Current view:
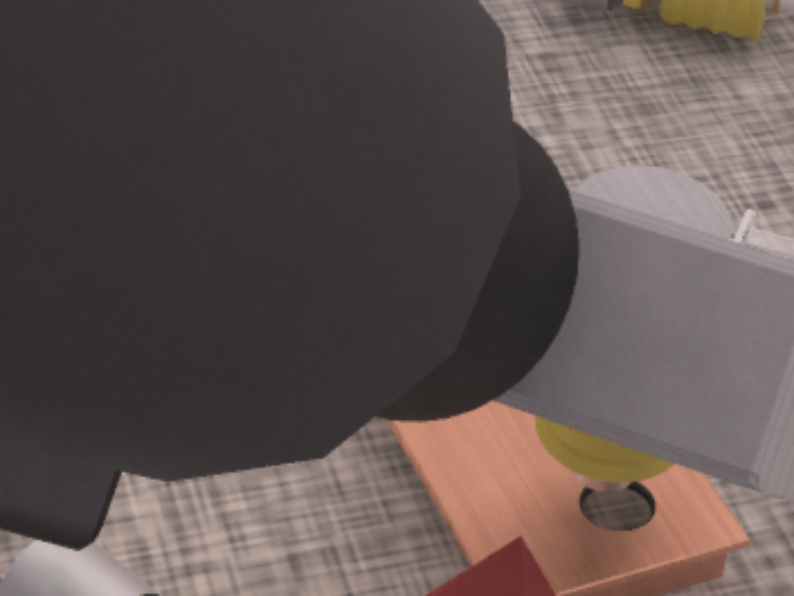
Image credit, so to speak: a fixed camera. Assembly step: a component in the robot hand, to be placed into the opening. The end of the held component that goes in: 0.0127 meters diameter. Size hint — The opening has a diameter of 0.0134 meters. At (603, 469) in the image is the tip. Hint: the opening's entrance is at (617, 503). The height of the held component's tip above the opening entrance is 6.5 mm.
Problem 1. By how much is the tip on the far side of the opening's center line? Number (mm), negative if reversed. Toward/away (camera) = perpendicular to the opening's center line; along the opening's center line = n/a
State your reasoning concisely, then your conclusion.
Tip at (603, 469), opening at (617, 503)
Gap along the axis ≈ 6.5 mm
Pushed straight in, it lands at (600, 493)
Its miss has a component of 7.6 px farther from the camera
Scale that way ≈ 3.67 px/mm
Offset = 7.6 / 3.67 = 2.1 mm
Answer: 2.1
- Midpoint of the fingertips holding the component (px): (630, 352)
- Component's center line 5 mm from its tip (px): (606, 450)
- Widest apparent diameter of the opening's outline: 70 px
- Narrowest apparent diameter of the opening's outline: 49 px
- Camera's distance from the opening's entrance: 47.4 cm
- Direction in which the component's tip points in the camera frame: [-0.14, 0.77, 0.63]
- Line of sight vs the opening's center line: 46°
